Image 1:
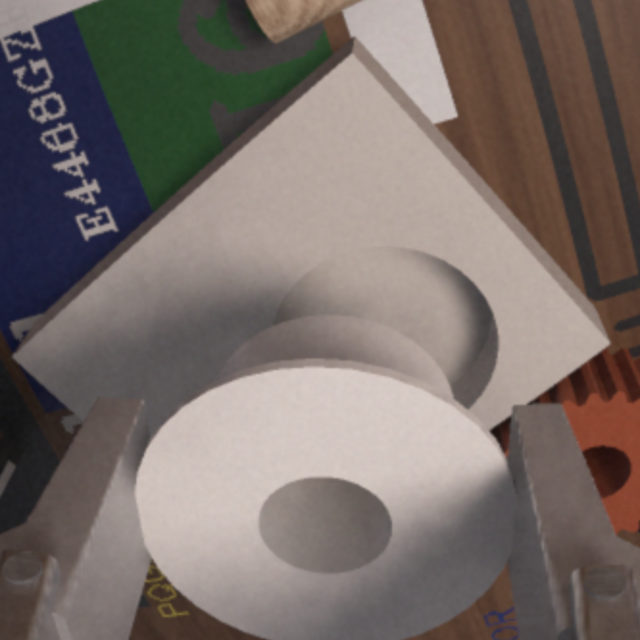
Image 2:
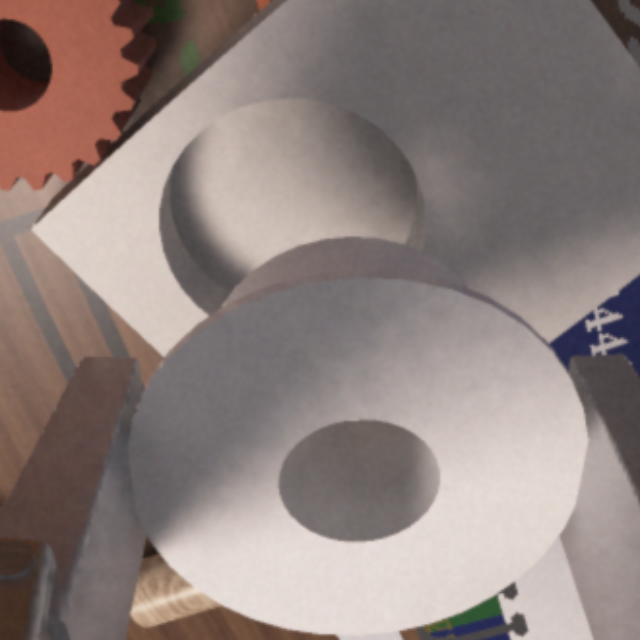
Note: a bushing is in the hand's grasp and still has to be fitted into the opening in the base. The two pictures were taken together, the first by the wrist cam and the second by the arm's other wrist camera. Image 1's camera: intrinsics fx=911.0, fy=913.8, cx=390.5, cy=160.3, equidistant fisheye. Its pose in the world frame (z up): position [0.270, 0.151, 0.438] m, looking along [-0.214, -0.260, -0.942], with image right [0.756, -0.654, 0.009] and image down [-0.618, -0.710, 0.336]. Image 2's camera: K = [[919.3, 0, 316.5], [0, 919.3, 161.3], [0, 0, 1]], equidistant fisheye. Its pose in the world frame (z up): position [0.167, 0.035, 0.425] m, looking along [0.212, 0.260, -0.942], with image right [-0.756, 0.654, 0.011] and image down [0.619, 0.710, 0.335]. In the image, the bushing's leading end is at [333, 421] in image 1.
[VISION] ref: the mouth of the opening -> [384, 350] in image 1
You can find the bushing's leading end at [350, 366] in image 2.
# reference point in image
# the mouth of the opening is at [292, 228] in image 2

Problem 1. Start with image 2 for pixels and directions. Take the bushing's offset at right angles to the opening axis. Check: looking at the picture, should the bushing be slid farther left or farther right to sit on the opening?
Farther left
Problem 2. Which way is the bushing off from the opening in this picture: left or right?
right
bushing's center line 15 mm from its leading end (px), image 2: [355, 431]
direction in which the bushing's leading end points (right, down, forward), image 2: [-0.01, -0.33, 0.94]
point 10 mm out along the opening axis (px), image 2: [291, 253]
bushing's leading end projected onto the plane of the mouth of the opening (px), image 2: [342, 263]
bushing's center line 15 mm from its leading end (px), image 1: [328, 480]
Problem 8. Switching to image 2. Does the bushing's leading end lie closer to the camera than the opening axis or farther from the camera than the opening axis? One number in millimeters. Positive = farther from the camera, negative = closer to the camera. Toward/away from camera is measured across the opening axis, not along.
+6.8
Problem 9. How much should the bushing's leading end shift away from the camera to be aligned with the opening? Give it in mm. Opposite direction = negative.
-6.8
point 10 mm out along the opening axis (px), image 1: [384, 378]
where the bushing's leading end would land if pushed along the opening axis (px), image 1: [341, 320]
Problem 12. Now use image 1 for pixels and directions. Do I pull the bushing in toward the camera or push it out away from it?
Push it out away from the camera, 6.2 mm.
